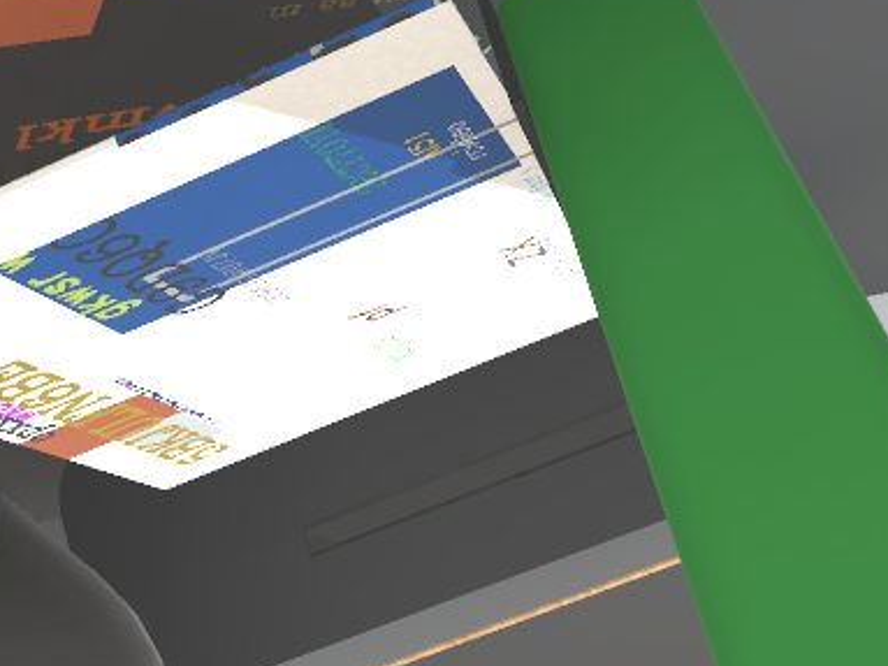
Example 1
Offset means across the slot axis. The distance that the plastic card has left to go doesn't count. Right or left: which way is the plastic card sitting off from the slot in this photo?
right
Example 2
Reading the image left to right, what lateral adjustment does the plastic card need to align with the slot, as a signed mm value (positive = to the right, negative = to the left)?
-1 mm
